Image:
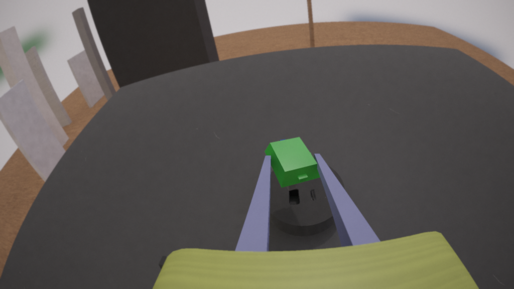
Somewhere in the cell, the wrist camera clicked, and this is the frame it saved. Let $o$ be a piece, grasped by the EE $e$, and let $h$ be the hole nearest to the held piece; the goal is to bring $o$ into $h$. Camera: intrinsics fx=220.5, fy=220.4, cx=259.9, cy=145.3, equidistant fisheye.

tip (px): [288, 183]
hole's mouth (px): [294, 196]
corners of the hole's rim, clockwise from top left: [288, 189], [298, 188], [299, 203], [289, 204]
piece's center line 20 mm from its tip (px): [290, 169]
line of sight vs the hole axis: 36°
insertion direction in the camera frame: [0.15, 0.75, 0.64]
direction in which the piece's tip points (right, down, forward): [0.00, 0.76, 0.65]
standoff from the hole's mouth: 27.0 mm
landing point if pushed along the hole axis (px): [290, 199]
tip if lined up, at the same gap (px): [293, 180]
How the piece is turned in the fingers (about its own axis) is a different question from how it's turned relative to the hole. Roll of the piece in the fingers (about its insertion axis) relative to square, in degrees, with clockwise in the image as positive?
-19°
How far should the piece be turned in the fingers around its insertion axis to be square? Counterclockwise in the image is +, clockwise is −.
-19°
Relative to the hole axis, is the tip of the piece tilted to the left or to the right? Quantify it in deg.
8° left
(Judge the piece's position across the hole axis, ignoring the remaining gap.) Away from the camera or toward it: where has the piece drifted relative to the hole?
Toward it
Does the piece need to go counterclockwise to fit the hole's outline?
No
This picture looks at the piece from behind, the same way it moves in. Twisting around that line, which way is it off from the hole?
Counterclockwise.
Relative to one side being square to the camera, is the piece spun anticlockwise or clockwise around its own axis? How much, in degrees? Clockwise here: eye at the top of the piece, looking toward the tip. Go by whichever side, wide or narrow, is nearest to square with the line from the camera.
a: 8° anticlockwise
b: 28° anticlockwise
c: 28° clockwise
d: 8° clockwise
b
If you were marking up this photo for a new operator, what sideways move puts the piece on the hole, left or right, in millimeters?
Right, 4.5 mm
